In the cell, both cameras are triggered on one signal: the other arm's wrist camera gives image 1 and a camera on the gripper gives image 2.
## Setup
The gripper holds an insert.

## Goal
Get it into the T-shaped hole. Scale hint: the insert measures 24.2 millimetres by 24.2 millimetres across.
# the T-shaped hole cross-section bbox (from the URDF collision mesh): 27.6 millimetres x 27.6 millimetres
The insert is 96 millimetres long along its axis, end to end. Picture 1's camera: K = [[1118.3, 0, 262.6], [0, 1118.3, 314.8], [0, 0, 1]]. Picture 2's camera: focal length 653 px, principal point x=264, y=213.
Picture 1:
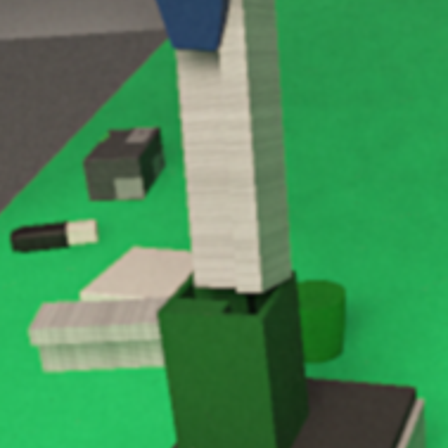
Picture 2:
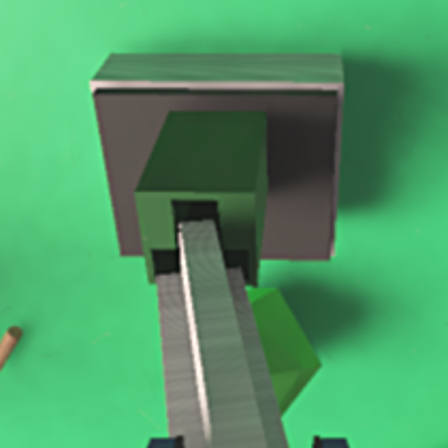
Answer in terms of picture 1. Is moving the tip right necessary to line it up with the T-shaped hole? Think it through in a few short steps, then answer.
Tip at x=239, y=283, T-shaped hole at x=227, y=291
Gap along the axis ≈ 2.8 mm
Pushed straight in, it lands at x=240, y=291
Its miss has a component of 11.9 px right
Scale that way ≈ 3.37 px/mm
Offset = 11.9 / 3.37 = 3.5 mm
So: No

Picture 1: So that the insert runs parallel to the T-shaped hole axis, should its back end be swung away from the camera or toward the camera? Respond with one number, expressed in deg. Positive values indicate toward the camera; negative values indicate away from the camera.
+14

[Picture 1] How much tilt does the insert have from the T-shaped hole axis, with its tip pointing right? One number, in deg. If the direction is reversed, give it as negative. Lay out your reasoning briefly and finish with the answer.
Tip at x=239, y=283
50 mm back along its center line: x=226, y=111
If it were straight, that would be at x=219, y=119
The difference has a component of 8.3 px right
At about 3.57 px/mm, that's 8.3 / 3.57 = 2.3 mm
Its back end leans asin(2.3 / 50) = 3° that way, so its tip points left
So: -3

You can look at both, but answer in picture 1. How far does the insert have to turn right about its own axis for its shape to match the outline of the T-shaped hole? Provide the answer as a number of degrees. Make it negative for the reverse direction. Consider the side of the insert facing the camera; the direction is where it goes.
+2

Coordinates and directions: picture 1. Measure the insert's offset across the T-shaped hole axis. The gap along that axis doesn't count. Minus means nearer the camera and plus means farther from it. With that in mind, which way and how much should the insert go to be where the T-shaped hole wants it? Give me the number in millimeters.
+1.6 mm

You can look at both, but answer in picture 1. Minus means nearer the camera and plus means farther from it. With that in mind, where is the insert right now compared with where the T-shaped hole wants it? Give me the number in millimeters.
-1.6 mm

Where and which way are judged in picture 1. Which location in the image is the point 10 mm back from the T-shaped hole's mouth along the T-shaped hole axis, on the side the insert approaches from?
x=224, y=260

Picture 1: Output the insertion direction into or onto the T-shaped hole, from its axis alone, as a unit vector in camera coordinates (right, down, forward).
[0.10, 0.89, 0.45]

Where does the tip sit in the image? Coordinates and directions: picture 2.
x=198, y=258

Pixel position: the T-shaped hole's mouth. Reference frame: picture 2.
x=198, y=241

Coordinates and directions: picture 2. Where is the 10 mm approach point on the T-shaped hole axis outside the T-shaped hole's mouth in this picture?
x=193, y=263

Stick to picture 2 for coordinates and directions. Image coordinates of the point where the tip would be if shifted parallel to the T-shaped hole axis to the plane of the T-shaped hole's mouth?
x=199, y=252
